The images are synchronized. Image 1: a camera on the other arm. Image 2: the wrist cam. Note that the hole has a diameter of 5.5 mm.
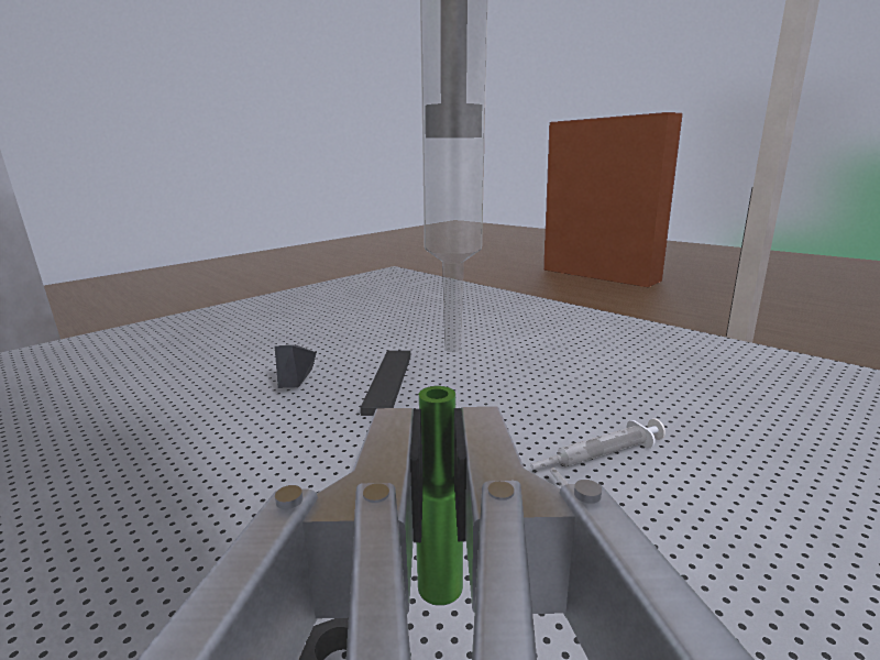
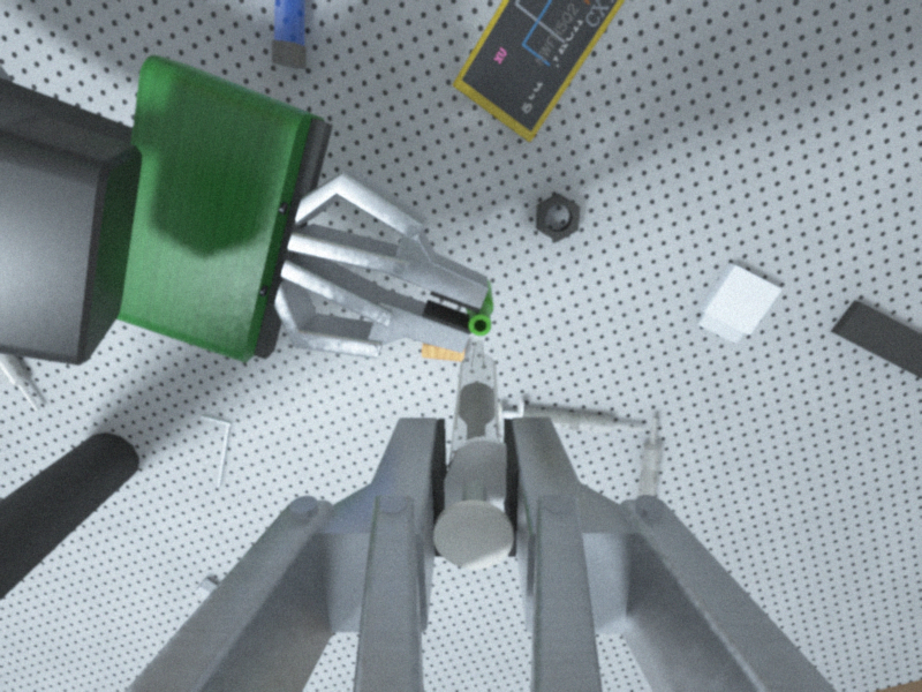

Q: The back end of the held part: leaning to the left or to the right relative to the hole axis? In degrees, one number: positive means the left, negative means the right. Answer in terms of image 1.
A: 0
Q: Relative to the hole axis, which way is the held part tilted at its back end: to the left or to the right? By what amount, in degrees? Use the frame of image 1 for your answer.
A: 0°
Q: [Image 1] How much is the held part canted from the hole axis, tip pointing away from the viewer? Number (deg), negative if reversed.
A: +1
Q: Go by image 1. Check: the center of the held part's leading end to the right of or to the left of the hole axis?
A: Right
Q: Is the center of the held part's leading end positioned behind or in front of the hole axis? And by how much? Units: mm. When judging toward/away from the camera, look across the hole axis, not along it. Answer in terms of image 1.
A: Behind, 0.7 mm
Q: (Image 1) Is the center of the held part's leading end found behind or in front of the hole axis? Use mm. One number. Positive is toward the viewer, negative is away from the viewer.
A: -0.7
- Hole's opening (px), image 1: (437, 393)
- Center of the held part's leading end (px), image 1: (452, 349)
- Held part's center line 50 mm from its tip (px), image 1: (453, 122)
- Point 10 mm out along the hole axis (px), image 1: (436, 356)
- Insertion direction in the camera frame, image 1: [0.01, 0.94, 0.33]
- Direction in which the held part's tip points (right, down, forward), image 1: [0.01, 0.94, 0.35]
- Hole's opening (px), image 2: (480, 325)
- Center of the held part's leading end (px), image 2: (478, 344)
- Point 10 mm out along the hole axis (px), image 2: (480, 333)
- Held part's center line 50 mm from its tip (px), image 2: (477, 403)
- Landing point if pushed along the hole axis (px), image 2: (478, 334)
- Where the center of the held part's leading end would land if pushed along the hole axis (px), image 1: (453, 392)
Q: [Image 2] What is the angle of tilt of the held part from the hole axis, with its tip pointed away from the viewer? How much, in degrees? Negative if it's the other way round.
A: 0
